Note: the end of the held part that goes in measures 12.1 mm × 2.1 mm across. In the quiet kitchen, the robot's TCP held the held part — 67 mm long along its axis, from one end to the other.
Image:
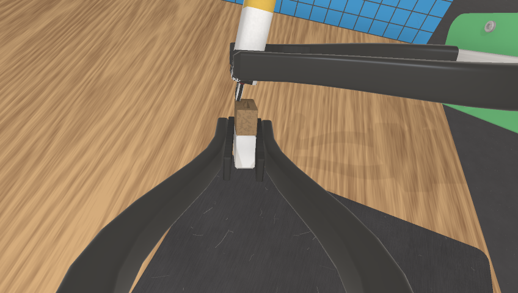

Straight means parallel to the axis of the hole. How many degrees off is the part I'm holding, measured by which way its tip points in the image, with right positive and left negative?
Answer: -10°
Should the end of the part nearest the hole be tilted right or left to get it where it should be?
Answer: right
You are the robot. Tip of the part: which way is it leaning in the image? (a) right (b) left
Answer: b
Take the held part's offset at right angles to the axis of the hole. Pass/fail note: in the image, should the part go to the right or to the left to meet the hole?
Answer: To the right
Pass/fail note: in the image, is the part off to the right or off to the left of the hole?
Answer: Off to the left
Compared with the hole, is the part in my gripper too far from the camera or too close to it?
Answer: It's too far from the camera.
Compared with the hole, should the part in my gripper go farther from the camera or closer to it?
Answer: It should go closer to the camera.
